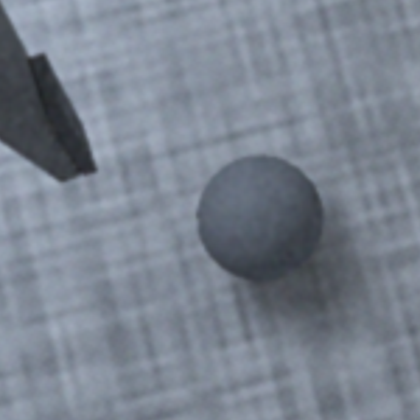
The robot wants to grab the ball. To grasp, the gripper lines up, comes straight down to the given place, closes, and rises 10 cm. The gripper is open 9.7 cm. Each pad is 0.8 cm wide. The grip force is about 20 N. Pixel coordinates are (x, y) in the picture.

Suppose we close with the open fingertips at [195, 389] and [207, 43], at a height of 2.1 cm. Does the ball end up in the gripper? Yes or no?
No
